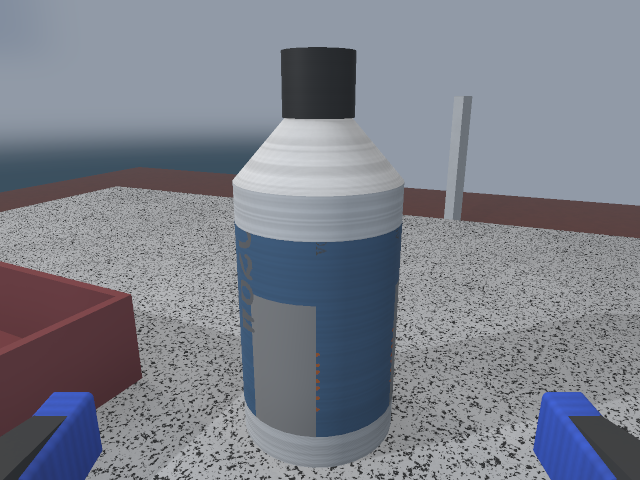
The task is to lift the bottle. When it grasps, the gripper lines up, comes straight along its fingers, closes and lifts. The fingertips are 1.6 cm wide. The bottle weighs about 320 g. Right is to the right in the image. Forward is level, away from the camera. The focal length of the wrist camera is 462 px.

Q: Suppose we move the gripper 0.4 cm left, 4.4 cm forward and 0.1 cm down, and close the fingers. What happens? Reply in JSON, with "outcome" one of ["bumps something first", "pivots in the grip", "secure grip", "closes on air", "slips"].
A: {"outcome": "closes on air"}

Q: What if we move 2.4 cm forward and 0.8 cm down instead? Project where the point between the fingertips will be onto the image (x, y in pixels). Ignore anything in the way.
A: [318, 390]

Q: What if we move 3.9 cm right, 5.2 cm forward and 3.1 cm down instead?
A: [421, 398]

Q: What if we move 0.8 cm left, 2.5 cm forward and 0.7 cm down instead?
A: [293, 387]

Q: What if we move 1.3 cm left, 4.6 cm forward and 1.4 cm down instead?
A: [282, 368]

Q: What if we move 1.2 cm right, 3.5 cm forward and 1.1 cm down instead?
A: [355, 379]
